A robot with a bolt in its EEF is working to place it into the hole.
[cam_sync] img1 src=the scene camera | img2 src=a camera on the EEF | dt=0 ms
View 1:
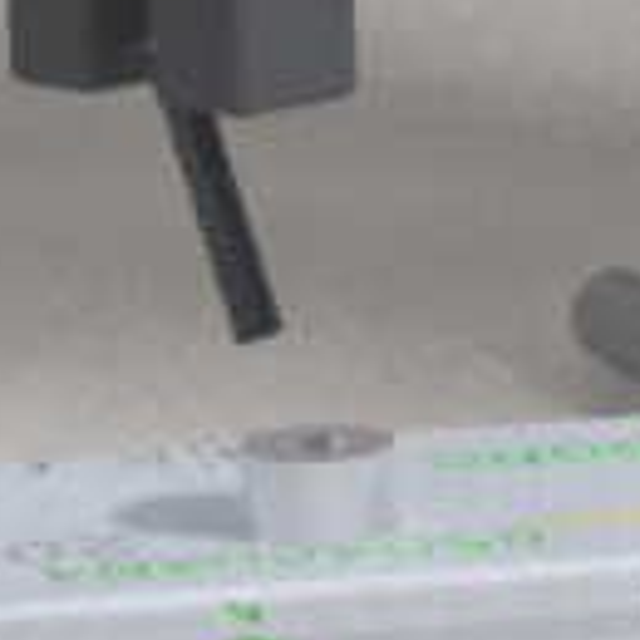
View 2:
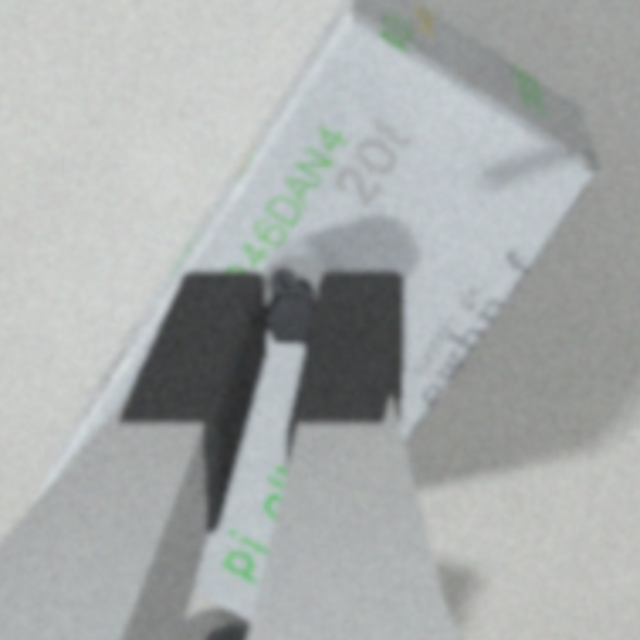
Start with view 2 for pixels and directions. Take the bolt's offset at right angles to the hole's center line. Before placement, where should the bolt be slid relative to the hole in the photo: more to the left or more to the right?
It should be slid more to the right.

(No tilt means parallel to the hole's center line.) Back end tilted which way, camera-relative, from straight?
Toward the camera.

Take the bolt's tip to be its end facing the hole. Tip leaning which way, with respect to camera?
Away from the camera.

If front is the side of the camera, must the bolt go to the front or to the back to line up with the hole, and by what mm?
To the back, 4.0 mm.

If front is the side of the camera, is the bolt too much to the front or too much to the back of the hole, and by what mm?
Too much to the front, 4.0 mm.

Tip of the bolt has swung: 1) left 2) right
1

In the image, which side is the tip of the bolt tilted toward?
Left

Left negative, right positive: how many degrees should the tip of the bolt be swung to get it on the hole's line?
6°
